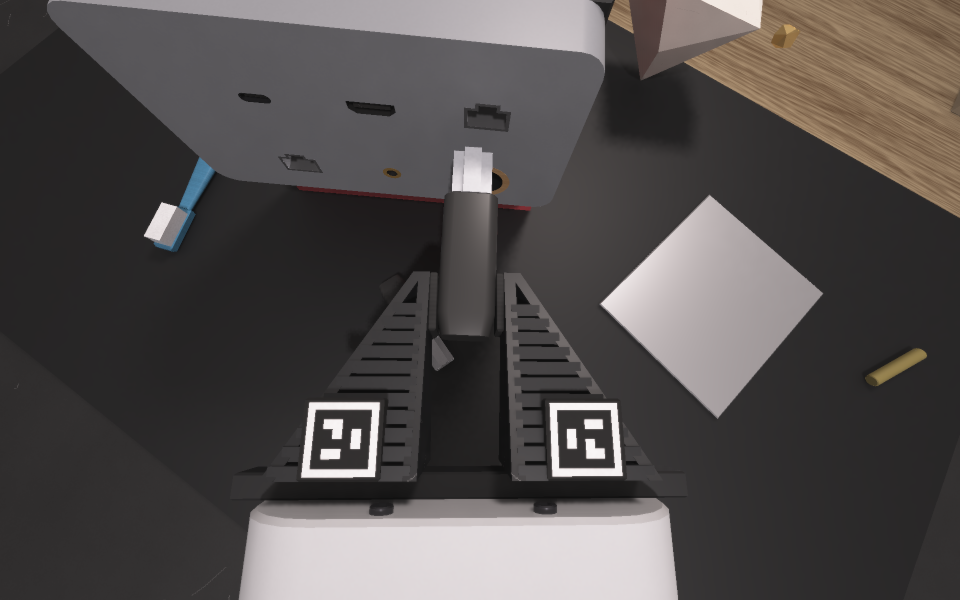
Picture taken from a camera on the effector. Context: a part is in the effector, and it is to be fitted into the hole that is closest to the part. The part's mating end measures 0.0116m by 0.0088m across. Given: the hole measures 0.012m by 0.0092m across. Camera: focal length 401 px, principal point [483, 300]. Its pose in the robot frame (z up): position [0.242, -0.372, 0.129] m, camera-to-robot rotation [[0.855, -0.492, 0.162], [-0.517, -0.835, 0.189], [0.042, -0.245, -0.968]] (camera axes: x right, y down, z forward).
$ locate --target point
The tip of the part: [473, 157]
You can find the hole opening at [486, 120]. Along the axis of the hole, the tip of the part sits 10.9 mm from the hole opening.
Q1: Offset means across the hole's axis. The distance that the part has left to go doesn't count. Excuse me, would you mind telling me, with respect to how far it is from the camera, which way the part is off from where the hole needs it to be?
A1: Too far from the camera
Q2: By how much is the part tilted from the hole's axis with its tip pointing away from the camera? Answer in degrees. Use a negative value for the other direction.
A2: 1
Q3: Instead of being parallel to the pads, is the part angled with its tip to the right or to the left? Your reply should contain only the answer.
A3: right
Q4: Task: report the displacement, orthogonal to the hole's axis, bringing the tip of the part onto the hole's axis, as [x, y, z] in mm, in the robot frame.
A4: [2.6, -1.9, 3.8]
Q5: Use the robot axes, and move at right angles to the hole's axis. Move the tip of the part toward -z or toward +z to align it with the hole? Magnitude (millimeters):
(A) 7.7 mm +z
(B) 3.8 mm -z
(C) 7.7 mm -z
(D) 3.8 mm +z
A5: D
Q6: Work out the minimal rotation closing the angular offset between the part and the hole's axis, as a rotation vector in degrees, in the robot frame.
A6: [0, 0, -2]
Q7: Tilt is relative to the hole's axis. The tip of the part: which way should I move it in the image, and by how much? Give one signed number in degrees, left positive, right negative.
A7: -2°
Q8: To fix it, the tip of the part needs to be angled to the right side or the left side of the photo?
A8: It needs to be angled to the right side.
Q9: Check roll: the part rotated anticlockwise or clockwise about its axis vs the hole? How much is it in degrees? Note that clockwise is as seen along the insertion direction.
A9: 0°
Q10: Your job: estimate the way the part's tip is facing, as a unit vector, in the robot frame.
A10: [0.55, 0.84, -0.01]
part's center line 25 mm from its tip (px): [469, 232]
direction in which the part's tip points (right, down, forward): [0.03, -0.97, 0.26]
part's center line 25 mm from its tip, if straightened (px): [466, 232]
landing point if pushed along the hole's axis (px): [476, 127]
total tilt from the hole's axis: 2°
